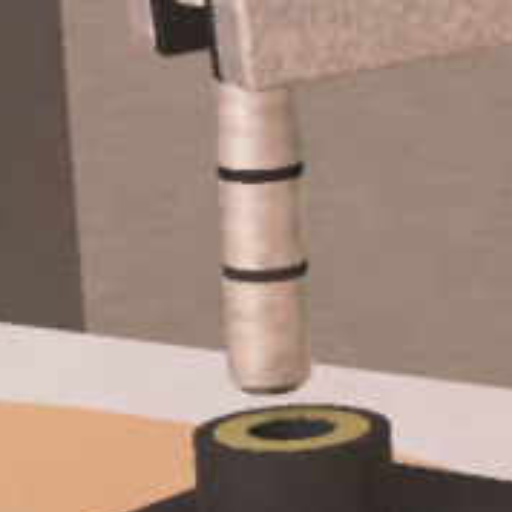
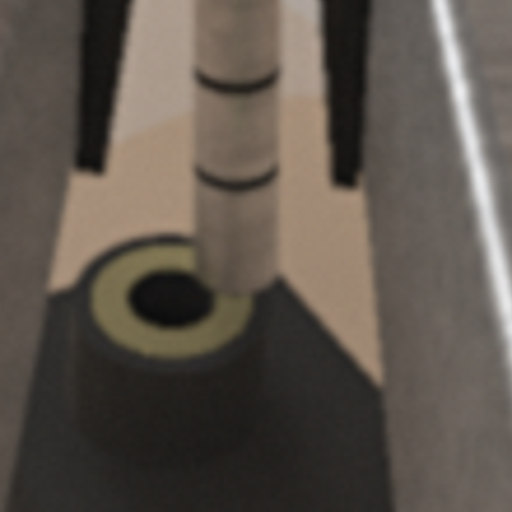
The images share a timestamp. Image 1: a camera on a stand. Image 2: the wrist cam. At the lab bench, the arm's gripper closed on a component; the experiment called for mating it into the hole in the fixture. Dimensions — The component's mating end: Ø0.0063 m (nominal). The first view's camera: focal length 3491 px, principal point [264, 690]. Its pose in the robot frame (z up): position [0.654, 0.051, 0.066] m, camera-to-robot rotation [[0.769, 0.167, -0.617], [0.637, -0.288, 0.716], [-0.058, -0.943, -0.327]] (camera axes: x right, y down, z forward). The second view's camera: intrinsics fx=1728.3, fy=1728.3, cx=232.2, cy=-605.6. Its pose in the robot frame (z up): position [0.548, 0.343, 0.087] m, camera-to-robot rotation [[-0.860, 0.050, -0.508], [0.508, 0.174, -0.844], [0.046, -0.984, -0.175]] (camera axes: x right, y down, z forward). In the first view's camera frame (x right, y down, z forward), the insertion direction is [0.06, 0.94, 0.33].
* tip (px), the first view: [270, 387]
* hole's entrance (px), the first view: [291, 429]
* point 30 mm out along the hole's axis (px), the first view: [268, 26]
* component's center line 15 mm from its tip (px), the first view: [261, 193]
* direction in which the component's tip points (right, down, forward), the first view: [0.05, 0.93, 0.37]
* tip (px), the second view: [235, 276]
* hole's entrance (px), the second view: [171, 298]
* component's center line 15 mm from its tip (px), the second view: [236, 89]
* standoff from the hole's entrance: 2.2 mm
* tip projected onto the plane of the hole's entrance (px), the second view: [234, 303]
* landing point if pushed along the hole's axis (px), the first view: [272, 415]
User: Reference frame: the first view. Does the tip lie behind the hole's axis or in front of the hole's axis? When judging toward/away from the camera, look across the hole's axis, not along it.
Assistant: behind
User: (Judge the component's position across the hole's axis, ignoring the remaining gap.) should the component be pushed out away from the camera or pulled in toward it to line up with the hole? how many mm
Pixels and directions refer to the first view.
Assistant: pulled in toward the camera, 4.5 mm
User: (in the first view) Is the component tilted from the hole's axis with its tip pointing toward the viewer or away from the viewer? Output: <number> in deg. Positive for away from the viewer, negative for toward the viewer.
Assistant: 2
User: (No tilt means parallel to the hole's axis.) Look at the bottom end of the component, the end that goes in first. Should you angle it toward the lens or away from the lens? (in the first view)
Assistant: toward
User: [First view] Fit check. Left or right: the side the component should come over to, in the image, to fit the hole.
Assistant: Right
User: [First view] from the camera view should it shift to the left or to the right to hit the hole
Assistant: to the right
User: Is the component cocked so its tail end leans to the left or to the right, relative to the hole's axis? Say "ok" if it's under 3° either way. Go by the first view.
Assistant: ok
